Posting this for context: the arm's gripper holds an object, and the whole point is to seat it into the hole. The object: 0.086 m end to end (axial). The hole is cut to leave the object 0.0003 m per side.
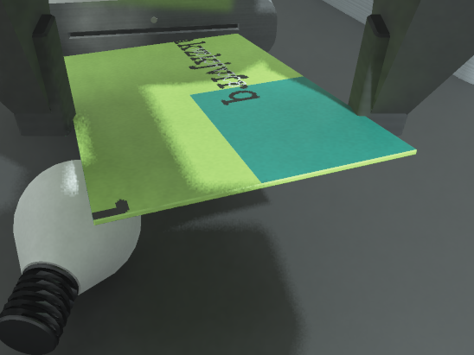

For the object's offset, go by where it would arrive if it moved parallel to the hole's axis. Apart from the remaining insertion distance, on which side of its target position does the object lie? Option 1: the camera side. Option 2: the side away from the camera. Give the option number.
1
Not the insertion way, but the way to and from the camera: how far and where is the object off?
2 mm too close to the camera
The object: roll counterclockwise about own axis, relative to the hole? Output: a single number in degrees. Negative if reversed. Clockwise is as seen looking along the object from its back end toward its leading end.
0
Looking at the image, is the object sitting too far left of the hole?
Yes
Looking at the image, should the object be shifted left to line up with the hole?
No
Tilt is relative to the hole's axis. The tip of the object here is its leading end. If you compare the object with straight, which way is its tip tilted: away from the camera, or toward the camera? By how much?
Away from the camera, 13 degrees
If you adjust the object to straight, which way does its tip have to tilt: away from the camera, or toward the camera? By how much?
Toward the camera, 13 degrees
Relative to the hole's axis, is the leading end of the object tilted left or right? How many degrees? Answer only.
Left, 12 degrees
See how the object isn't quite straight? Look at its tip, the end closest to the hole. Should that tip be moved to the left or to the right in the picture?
Right
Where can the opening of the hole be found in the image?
(154, 30)
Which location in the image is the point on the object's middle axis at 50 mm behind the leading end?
(201, 103)
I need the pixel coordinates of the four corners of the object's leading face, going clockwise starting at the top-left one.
(65, 56), (233, 33), (233, 36), (66, 59)
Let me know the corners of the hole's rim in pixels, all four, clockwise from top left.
(72, 33), (235, 24), (235, 28), (72, 37)
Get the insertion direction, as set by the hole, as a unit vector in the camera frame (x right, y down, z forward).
[-0.10, -0.55, 0.83]
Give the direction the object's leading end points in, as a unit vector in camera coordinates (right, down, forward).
[-0.31, -0.33, 0.89]
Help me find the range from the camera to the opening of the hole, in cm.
17.4 cm
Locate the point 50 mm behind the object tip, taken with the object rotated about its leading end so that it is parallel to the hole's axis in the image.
(154, 153)
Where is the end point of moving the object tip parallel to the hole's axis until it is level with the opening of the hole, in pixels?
(152, 24)
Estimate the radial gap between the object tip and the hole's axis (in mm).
2 mm
